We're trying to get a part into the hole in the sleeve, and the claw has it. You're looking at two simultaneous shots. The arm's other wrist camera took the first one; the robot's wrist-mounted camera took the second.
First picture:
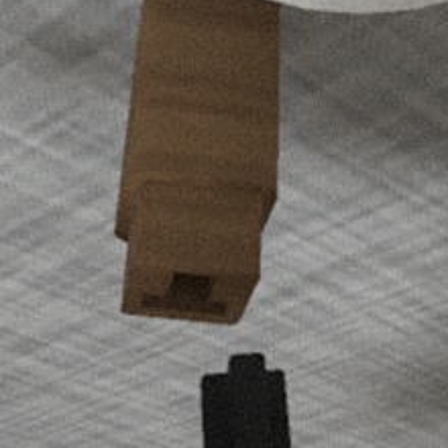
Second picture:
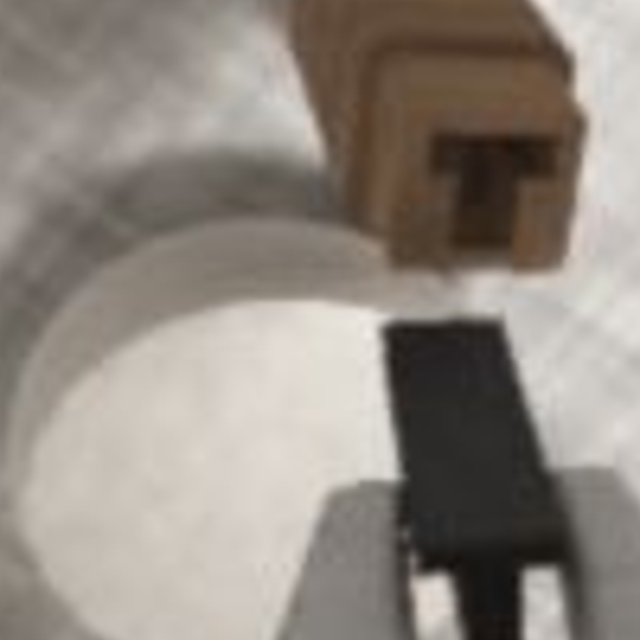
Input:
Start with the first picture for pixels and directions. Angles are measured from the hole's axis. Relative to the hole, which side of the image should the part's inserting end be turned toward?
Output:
Right
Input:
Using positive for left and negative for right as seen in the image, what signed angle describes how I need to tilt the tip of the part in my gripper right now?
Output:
-6°
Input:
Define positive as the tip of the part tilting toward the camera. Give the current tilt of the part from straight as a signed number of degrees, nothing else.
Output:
6
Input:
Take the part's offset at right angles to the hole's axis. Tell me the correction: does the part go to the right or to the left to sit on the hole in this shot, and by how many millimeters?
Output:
To the left, 6.9 millimeters
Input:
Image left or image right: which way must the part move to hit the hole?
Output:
Image left
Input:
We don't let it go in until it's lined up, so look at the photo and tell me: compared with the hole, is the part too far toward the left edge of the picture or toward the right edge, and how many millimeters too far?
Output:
Toward the right edge, 6.9 mm
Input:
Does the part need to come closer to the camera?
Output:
No.
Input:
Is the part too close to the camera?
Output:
Yes.
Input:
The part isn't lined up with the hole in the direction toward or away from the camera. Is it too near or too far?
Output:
Too near
